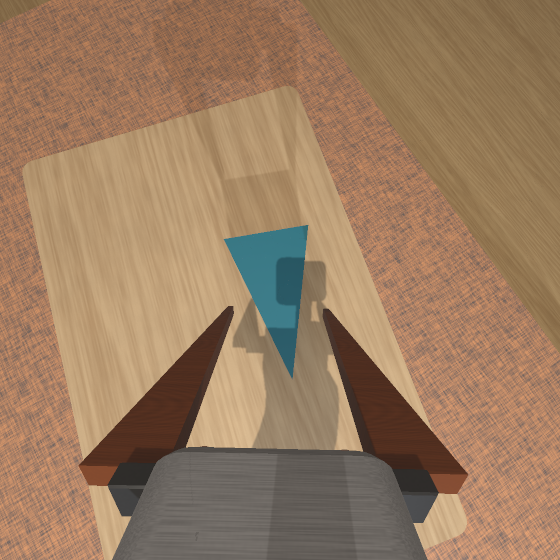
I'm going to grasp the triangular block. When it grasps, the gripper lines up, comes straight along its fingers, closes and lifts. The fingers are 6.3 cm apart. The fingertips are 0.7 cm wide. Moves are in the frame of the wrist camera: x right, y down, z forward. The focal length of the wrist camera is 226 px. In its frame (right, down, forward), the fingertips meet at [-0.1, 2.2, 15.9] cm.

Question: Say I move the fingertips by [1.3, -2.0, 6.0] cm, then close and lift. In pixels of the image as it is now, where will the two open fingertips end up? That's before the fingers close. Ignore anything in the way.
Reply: [259, 281] and [324, 283]

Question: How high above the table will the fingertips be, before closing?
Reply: 1.9 cm

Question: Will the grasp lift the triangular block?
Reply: No.

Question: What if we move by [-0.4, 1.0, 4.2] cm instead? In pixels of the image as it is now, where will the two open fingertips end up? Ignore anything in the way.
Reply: [239, 314] and [309, 316]

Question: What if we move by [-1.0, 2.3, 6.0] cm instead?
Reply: [235, 325] and [300, 326]
